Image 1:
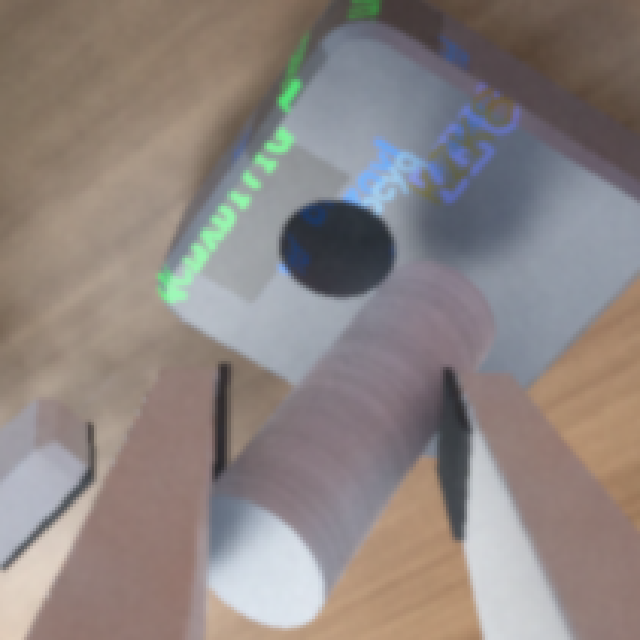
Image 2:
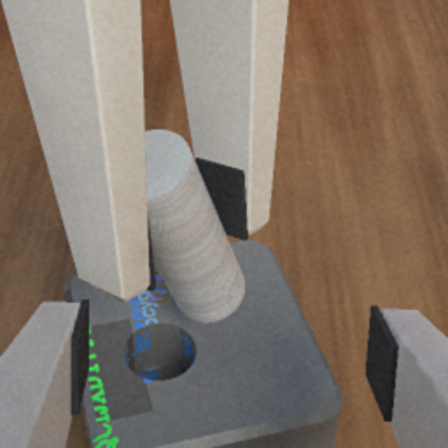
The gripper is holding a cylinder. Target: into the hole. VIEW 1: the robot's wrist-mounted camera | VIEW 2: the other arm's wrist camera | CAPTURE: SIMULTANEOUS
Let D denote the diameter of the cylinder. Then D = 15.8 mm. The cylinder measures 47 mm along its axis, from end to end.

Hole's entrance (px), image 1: (337, 250)
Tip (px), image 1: (436, 315)
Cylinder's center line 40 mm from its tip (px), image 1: (286, 517)
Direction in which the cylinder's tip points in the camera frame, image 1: [0.48, -0.40, 0.78]
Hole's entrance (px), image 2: (160, 350)
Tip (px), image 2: (210, 289)
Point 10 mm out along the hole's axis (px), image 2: (159, 319)
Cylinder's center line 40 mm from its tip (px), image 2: (159, 185)
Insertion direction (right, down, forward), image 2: [-0.01, 0.81, 0.58]
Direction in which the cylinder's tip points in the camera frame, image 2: [0.25, 0.62, 0.74]
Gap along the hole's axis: 10 mm
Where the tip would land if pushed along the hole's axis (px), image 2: (209, 321)
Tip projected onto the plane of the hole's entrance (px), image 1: (439, 269)

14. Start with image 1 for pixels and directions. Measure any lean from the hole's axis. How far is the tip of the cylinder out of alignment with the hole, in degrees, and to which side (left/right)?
21 degrees, right

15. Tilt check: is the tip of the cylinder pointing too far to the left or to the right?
right

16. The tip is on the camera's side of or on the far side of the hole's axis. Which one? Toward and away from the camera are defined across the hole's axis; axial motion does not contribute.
Far side

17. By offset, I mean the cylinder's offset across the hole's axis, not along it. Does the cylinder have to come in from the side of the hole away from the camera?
Yes
